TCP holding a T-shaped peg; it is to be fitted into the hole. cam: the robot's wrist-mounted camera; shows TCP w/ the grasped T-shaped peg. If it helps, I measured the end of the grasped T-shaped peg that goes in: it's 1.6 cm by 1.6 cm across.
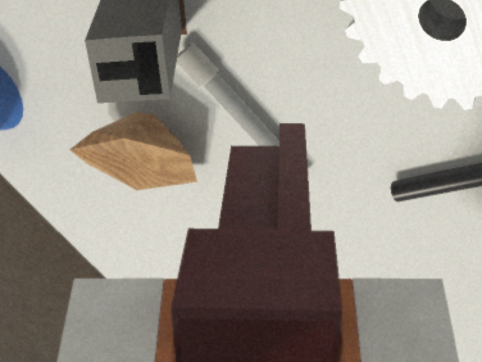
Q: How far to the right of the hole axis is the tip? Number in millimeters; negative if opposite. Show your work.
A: Tip at (267, 156), hole at (128, 70)
Gap along the axis ≈ 42.8 mm
Pushed straight in, it lands at (266, 57)
Its miss has a component of 135.6 px to the right
Scale that way ≈ 3.75 px/mm
Offset = 135.6 / 3.75 = 36.2 mm
=> 36.2
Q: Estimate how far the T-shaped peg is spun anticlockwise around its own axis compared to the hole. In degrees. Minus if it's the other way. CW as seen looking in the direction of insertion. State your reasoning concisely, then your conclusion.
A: Across its tip, its midline runs from (231, 155) to (303, 157)
Matched to the hole, that would run from (231, 156) to (303, 156)
So it's rolled about 2° clockwise
=> -2
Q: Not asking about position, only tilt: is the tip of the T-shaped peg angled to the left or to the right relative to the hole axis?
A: Right
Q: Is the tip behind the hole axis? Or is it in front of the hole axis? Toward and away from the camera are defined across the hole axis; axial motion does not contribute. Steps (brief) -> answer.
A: Tip at (267, 156), hole at (128, 70)
Gap along the axis ≈ 42.8 mm
Pushed straight in, it lands at (266, 57)
Its miss has a component of 28.8 px toward the viewer
Scale that way ≈ 3.14 px/mm
Offset = 28.8 / 3.14 = 9.2 mm
=> In front
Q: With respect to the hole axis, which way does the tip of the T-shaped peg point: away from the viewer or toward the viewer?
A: Away
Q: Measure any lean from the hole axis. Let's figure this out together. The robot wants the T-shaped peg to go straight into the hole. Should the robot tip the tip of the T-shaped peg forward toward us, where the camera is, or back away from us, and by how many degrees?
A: Forward toward us, 13 degrees.
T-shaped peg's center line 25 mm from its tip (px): (264, 210)
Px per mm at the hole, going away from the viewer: 3.1
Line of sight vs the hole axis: 33°
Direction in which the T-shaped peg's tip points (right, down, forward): [0.03, -0.62, 0.79]
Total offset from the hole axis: 37.3 mm
